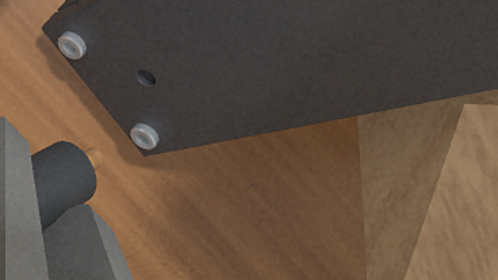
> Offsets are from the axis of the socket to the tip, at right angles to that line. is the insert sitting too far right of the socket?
yes
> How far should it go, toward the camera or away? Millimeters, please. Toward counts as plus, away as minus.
+1 mm
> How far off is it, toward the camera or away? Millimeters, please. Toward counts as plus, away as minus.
-1 mm
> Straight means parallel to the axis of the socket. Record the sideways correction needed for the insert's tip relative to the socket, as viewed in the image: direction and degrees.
Left, 16.4°
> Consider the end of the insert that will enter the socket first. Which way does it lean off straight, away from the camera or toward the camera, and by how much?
Away from the camera, 13.2°
